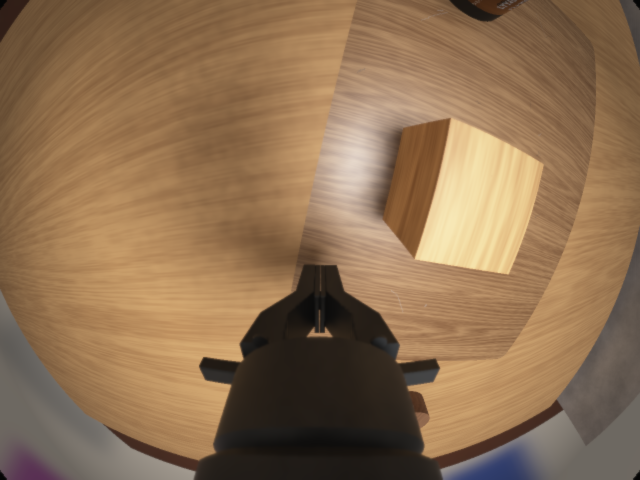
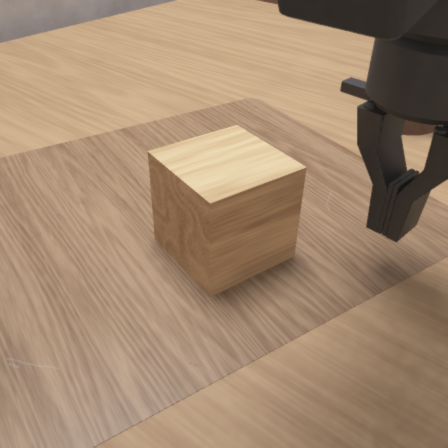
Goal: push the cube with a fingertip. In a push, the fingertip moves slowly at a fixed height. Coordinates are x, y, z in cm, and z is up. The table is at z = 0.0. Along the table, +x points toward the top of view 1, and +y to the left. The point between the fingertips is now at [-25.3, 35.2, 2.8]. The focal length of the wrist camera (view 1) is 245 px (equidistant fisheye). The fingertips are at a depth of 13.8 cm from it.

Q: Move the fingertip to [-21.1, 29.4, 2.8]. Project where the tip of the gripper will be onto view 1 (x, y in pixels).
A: [427, 212]

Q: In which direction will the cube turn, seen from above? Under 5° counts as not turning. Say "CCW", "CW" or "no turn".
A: no turn

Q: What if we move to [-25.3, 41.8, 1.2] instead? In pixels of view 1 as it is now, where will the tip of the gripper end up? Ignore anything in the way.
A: [221, 266]

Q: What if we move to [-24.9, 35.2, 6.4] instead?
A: [319, 317]

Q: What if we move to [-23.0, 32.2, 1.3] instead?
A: [369, 235]

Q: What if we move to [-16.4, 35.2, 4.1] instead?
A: [320, 112]

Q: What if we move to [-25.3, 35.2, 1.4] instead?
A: [320, 270]
